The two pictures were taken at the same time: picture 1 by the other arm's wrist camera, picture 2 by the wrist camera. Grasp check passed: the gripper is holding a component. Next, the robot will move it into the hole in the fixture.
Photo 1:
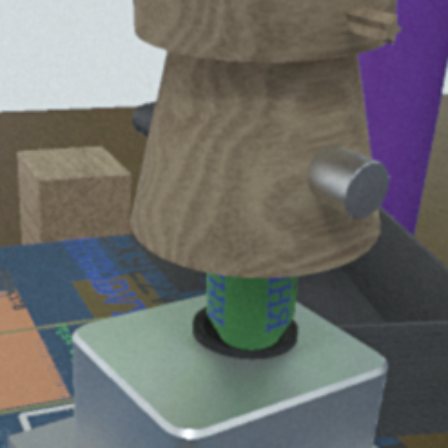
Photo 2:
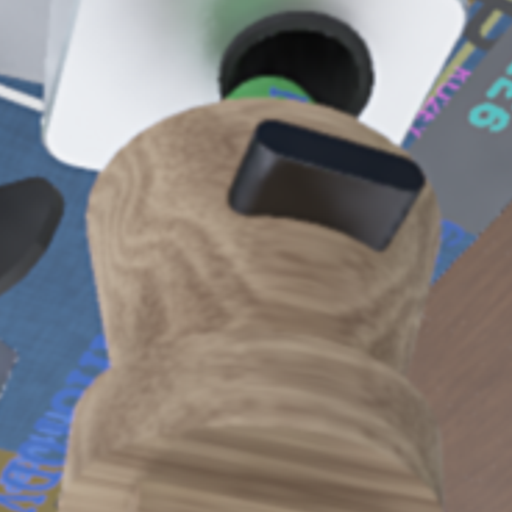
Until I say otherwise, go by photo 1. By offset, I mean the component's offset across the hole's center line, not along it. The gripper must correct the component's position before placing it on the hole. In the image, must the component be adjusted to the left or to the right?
To the left
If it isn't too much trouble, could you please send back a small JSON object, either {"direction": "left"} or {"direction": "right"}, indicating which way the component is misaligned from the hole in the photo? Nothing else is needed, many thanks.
{"direction": "right"}
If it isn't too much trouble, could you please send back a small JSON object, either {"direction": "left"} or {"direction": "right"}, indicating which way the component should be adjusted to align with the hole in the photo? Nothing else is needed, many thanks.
{"direction": "left"}
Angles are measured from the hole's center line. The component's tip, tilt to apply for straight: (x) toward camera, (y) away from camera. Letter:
x
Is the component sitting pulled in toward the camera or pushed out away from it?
Pulled in toward the camera, 5.1 mm.
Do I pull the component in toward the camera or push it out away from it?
Push it out away from the camera, 5.1 mm.
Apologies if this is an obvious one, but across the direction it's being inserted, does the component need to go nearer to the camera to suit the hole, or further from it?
further
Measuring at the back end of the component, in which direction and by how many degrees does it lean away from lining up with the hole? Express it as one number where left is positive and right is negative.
+2.9°
